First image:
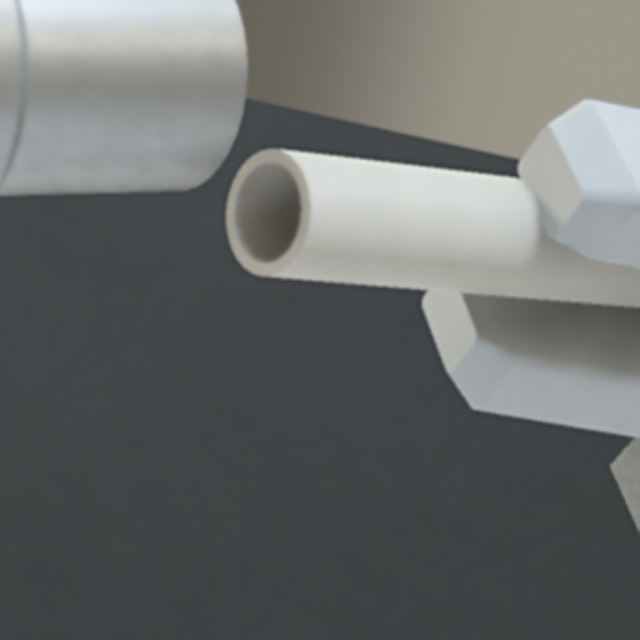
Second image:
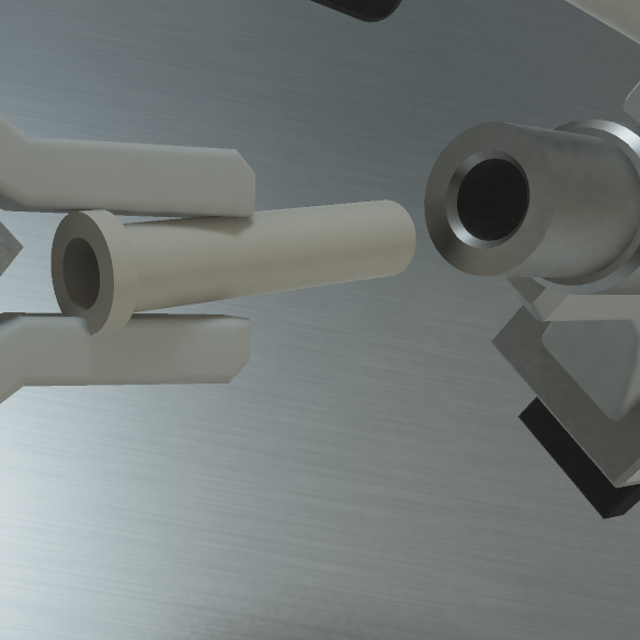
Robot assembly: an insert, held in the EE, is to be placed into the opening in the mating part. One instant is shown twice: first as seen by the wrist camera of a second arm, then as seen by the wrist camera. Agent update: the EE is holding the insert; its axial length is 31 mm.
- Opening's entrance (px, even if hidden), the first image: (174, 70)
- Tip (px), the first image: (267, 212)
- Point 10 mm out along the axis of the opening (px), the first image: (329, 71)
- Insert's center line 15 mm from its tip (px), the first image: (483, 234)
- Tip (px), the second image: (386, 238)
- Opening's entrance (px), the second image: (486, 199)
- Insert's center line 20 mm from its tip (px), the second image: (203, 259)
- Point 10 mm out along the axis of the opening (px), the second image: (405, 192)
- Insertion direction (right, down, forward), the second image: [0.82, -0.02, 0.57]
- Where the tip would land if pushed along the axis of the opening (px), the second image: (413, 239)
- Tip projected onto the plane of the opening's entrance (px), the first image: (211, 214)

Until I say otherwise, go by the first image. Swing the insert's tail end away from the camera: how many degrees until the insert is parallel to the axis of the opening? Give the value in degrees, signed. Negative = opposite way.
-3

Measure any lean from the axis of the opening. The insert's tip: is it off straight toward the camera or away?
Toward, by 3°.

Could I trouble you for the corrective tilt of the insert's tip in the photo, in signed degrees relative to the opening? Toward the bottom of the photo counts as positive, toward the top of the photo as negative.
+6°

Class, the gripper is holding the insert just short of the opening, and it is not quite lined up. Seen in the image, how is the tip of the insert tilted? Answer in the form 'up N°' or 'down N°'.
up 6°

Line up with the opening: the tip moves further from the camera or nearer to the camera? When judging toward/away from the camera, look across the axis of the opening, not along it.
Further

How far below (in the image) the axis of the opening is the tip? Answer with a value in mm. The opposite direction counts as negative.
8

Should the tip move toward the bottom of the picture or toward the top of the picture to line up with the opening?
Up

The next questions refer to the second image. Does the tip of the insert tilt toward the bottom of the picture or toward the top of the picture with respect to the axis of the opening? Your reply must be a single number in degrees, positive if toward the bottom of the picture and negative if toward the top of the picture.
-7
